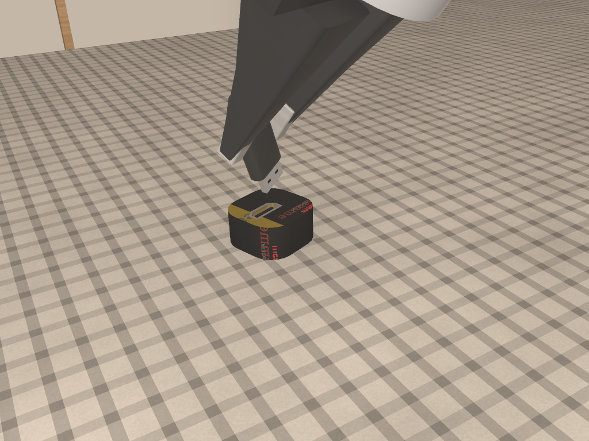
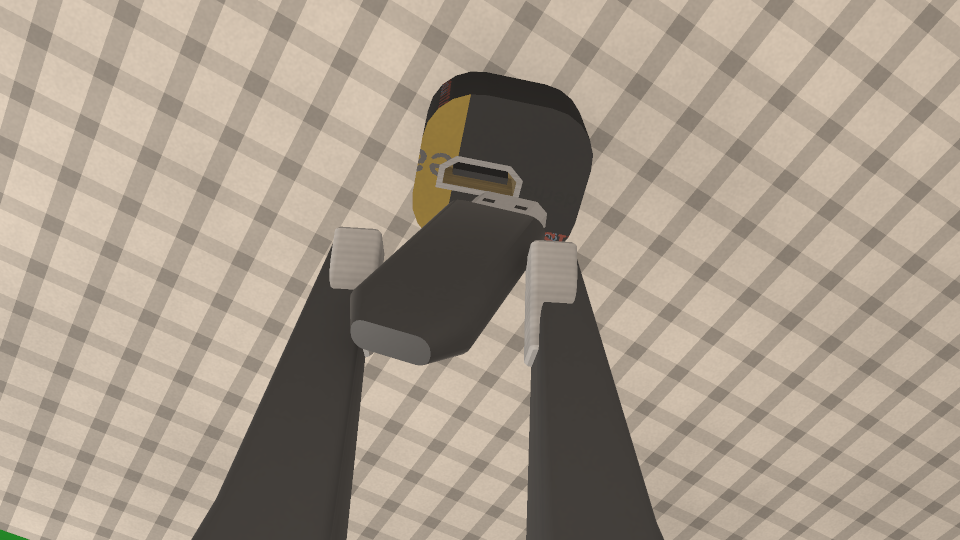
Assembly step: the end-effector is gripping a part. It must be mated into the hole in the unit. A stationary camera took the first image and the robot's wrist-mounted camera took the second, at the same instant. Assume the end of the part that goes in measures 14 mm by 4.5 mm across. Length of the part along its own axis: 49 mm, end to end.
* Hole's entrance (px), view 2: x=480, y=178
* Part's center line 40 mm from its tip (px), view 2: x=419, y=309
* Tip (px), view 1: x=271, y=182
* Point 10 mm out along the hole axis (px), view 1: x=263, y=190
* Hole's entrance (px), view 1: x=264, y=210
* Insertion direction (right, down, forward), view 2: [0.00, -0.50, 0.87]
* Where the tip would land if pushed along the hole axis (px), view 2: x=509, y=182
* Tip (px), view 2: x=511, y=207

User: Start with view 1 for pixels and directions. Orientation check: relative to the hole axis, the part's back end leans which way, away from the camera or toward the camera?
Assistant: Toward

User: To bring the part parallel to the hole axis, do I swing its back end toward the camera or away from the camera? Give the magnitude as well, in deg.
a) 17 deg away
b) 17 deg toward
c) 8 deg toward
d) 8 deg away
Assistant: a
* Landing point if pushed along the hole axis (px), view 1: x=272, y=205

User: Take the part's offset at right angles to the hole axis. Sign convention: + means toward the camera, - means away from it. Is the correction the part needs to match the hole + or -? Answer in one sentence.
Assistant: The correction is +.
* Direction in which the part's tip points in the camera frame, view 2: [0.36, -0.43, 0.83]
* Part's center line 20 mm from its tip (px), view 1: x=259, y=148

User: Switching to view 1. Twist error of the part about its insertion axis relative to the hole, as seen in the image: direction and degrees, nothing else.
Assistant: counterclockwise 7°

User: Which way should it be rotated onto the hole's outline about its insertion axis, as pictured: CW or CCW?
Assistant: CW
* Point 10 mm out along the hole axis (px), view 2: x=480, y=198

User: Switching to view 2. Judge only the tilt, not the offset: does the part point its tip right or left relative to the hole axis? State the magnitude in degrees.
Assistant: Right, 21 deg

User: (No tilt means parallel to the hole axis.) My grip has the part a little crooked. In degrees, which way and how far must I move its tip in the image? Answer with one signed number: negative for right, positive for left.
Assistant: 21°
